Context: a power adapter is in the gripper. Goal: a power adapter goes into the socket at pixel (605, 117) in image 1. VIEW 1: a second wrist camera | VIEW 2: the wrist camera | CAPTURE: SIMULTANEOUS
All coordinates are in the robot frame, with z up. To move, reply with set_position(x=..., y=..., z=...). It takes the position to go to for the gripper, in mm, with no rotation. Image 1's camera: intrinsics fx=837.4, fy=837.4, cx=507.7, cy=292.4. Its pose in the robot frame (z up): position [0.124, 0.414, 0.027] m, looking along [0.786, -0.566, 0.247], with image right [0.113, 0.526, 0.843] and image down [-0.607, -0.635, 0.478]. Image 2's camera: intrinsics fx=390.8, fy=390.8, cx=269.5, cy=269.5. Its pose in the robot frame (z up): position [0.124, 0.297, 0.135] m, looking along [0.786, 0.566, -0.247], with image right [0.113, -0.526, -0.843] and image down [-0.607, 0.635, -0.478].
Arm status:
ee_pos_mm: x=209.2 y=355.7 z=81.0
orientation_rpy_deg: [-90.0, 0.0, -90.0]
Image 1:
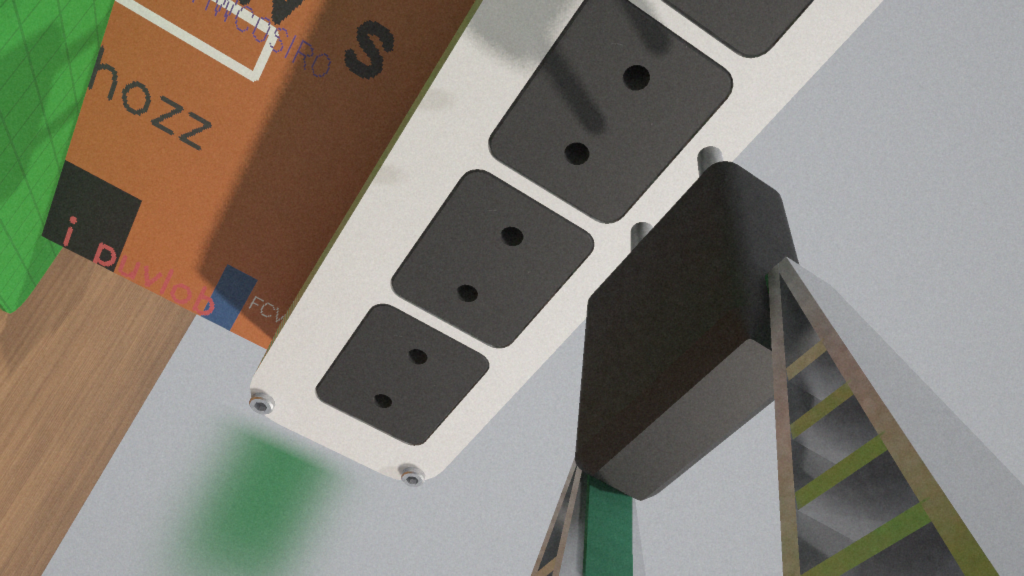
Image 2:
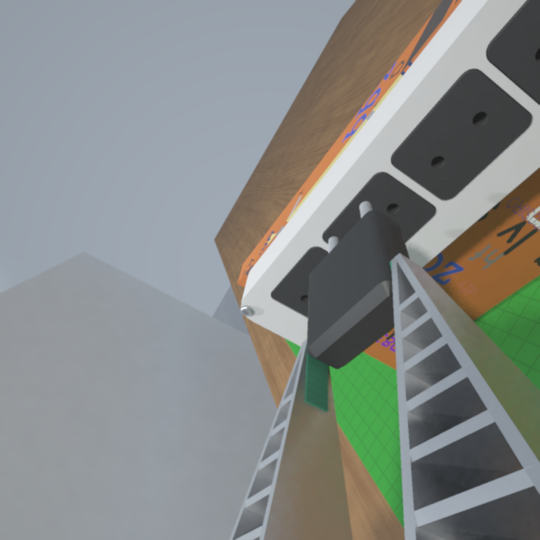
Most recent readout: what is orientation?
[-90.0, 0.0, -90.0]

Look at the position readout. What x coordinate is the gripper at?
209.2 mm

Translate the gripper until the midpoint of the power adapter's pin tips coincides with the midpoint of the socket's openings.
set_position(x=222.9, y=355.3, z=65.5)

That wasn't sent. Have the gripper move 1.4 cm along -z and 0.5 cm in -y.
set_position(x=209.2, y=350.7, z=67.0)
